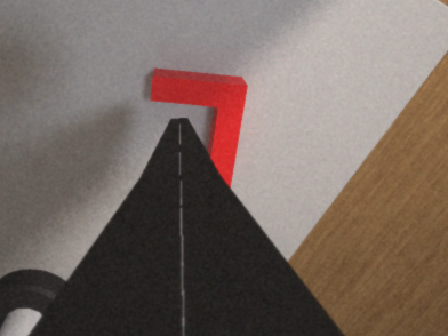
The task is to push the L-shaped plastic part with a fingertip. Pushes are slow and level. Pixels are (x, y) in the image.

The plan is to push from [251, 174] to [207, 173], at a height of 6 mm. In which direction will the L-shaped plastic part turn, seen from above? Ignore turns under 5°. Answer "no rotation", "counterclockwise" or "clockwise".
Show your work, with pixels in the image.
In the image, it goes mostly left.
The center of mass is at [210, 115].
The push's line passes below the center of mass.
Pushing left, below the center of mass, turns it clockwise.
Answer: clockwise
